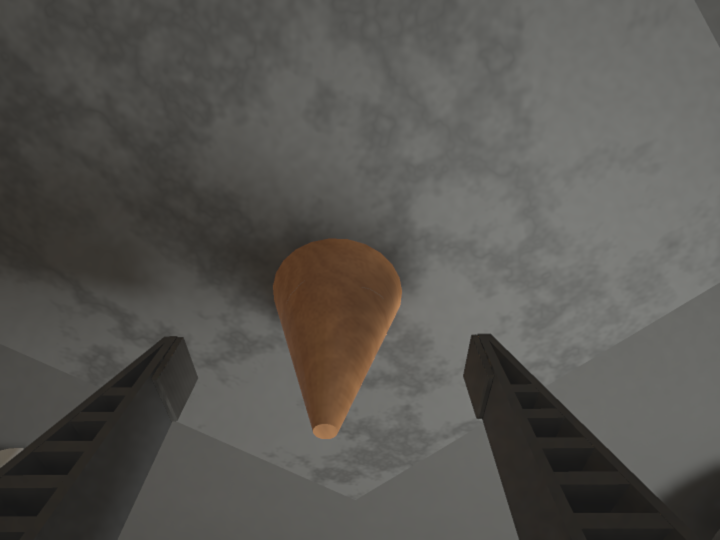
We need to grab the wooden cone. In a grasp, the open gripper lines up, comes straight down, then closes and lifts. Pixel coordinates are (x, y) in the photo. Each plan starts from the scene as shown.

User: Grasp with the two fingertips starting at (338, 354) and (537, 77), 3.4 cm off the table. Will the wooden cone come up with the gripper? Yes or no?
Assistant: No

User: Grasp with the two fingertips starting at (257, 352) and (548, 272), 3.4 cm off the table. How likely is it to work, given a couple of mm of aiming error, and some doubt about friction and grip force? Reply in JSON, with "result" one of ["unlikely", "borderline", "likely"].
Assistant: {"result": "borderline"}

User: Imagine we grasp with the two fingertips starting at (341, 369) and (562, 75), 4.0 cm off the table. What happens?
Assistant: A finger hits the wooden cone on the way in.

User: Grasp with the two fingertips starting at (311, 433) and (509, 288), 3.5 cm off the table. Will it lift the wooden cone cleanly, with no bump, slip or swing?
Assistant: No.

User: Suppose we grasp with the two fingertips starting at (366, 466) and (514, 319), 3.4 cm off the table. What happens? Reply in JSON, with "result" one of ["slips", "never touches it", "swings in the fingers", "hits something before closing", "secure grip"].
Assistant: {"result": "never touches it"}

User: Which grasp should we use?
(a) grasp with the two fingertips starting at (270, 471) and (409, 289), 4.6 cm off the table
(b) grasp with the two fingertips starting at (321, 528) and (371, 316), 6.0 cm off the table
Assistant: (a)
